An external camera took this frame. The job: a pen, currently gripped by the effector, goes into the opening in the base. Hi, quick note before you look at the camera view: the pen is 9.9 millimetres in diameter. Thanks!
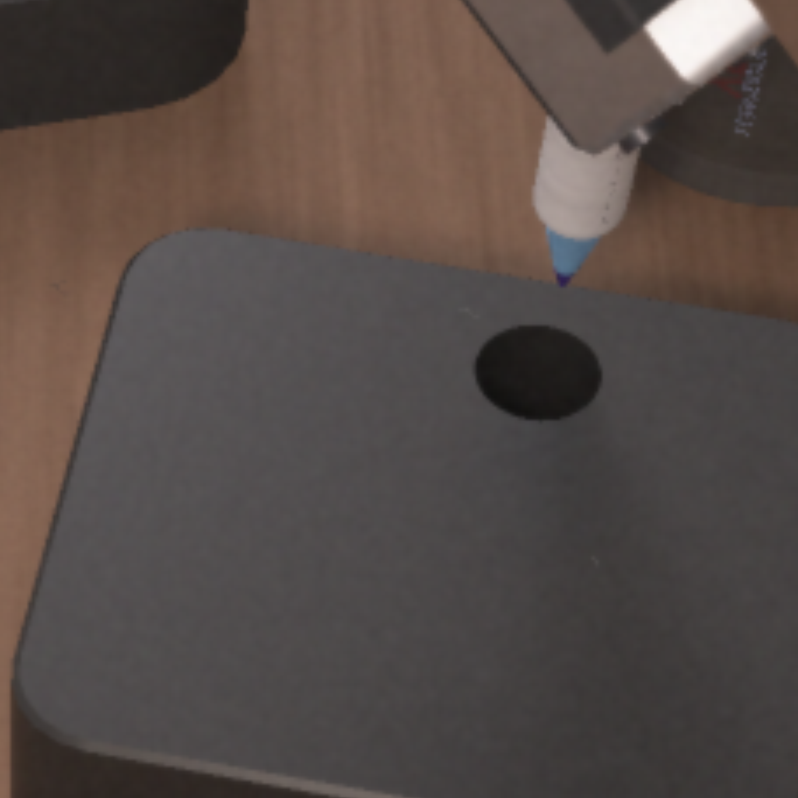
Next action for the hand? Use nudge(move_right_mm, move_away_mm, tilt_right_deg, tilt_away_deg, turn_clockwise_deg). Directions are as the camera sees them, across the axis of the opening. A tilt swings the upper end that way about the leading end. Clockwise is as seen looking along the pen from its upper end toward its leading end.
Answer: nudge(-1.1, -8.4, -1, 14, 0)
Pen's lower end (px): (562, 283)
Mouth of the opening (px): (538, 372)
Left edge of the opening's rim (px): (475, 363)
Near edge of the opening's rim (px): (530, 420)
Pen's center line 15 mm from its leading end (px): (576, 215)
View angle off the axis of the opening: 41.5°
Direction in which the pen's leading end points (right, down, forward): [0.04, 0.35, 0.93]
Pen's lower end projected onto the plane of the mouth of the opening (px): (557, 316)
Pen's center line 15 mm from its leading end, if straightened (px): (577, 187)
